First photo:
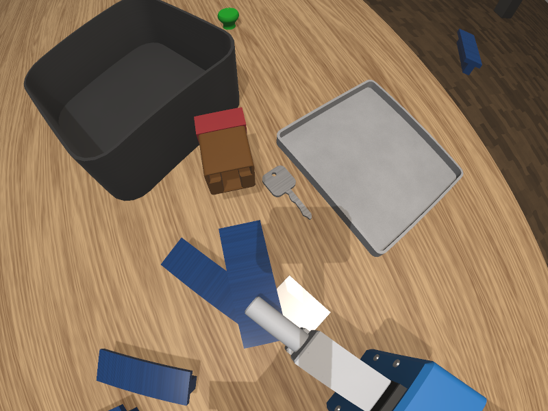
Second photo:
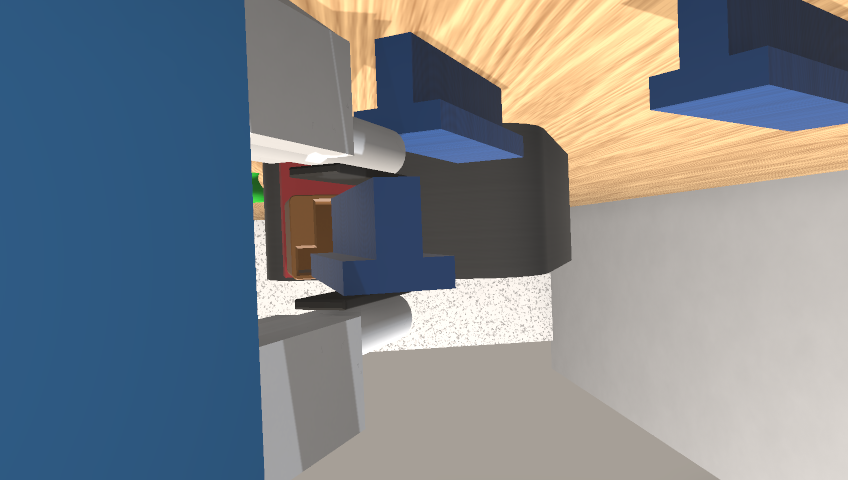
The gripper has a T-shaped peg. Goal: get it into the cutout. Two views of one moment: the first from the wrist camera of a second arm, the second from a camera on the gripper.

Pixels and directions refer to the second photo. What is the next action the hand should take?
It's lined up and straight, so guide it straight in.
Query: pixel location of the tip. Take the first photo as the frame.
(240, 230)
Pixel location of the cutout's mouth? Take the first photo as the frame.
(231, 181)
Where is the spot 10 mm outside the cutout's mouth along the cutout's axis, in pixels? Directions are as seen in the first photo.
(233, 194)
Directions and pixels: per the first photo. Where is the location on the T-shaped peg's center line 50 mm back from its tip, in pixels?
(258, 308)
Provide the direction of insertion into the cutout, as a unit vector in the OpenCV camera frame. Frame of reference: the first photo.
[-0.23, -0.91, 0.34]
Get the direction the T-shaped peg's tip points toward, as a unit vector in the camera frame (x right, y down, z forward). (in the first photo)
[-0.23, -0.91, 0.35]
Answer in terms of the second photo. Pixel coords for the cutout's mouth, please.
(333, 236)
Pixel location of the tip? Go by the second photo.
(348, 236)
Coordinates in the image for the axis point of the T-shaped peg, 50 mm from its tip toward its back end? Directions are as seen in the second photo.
(379, 235)
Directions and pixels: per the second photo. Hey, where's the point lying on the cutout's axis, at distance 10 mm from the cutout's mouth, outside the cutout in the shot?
(336, 235)
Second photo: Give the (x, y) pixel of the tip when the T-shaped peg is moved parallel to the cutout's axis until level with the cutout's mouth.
(334, 236)
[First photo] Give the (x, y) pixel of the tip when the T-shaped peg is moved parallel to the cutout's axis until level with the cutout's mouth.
(230, 181)
